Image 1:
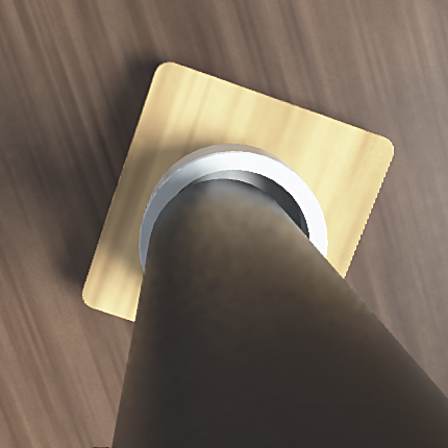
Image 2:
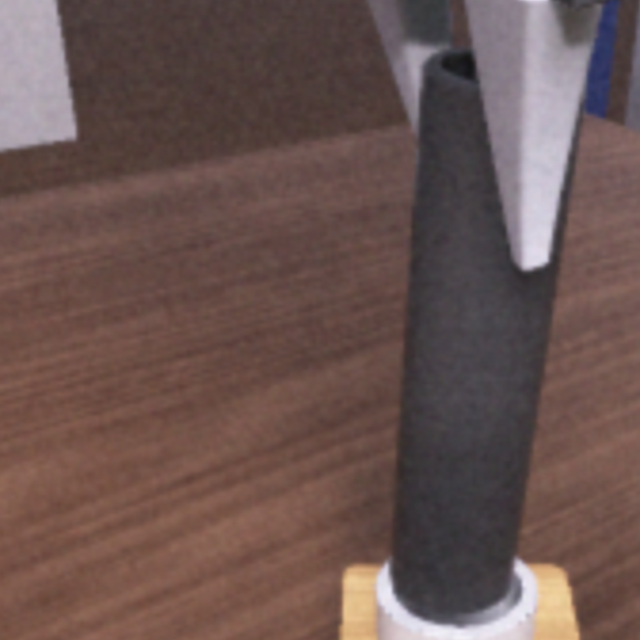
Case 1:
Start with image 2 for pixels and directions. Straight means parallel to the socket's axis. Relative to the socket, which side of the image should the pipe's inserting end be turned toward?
Right
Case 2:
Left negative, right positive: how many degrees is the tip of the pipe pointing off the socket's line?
-3°
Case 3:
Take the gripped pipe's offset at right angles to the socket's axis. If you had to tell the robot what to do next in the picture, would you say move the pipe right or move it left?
I'd say move it right.
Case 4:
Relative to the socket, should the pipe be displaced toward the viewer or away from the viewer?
Toward the viewer
